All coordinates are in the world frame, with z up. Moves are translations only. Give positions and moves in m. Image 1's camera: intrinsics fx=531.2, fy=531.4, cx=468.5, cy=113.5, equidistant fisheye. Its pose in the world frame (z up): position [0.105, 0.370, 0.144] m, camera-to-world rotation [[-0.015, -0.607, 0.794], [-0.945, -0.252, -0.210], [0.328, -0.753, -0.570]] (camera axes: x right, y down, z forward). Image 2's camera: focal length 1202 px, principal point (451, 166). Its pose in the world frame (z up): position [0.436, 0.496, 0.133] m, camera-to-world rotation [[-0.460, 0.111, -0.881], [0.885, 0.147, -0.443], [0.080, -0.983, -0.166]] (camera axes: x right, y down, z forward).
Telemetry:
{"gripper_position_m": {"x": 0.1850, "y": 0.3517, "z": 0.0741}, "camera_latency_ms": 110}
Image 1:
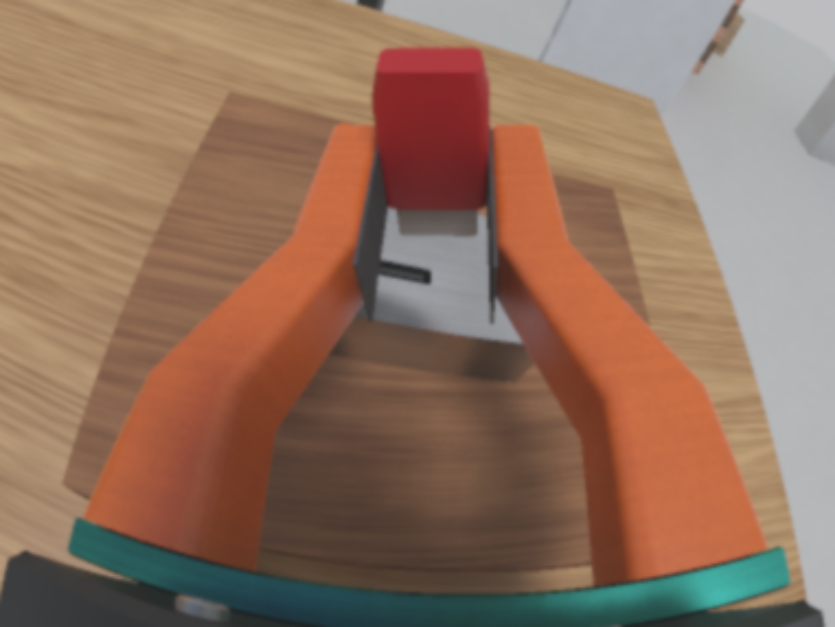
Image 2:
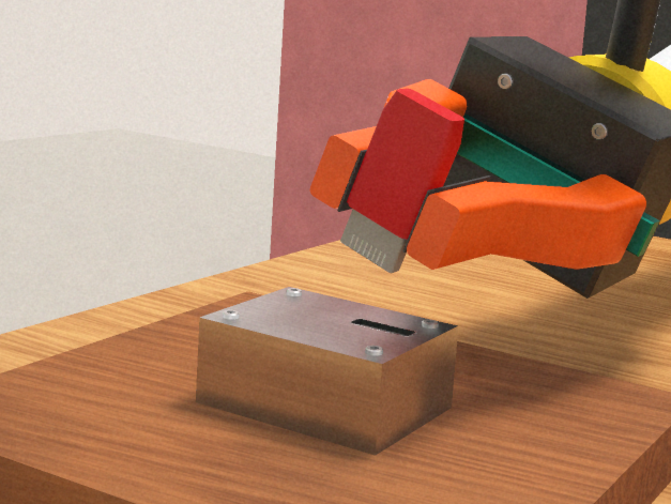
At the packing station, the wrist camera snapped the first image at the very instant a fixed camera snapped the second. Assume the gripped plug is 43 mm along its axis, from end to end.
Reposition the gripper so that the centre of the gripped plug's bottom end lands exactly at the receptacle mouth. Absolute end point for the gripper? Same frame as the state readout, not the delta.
{"x": 0.1844, "y": 0.3568, "z": 0.0563}
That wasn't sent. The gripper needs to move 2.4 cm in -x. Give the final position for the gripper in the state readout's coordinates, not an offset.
{"x": 0.1610, "y": 0.3517, "z": 0.0741}
